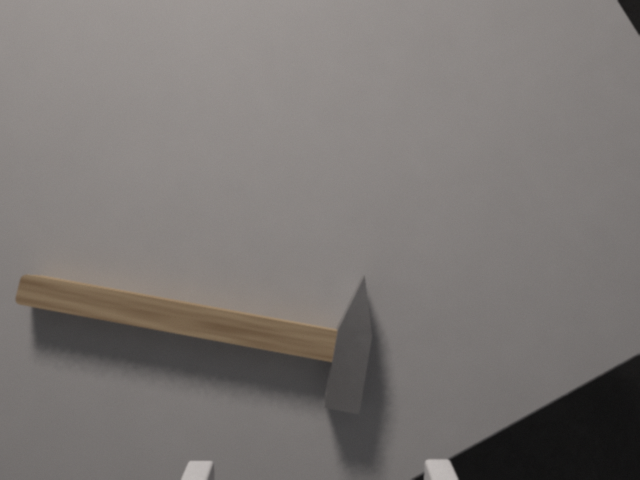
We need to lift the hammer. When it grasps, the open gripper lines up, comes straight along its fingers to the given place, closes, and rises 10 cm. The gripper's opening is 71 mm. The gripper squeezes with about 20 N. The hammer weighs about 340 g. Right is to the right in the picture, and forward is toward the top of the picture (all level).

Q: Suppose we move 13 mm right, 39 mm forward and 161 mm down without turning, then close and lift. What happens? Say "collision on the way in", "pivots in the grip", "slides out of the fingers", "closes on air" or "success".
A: collision on the way in

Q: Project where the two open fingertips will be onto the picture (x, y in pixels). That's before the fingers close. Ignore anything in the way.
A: (287, 325) and (388, 324)
